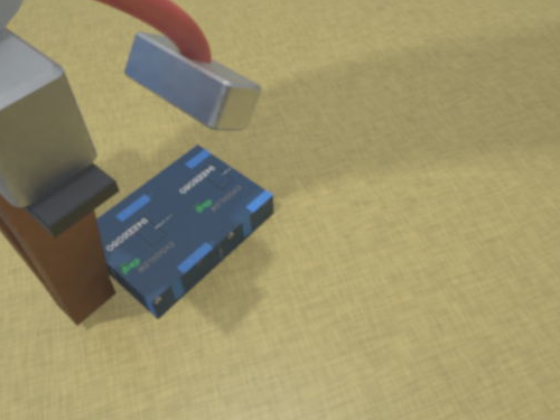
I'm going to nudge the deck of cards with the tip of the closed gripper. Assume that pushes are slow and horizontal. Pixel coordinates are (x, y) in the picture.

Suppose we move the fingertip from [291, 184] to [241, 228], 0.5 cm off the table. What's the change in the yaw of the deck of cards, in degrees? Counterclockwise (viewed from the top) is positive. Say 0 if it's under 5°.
-16
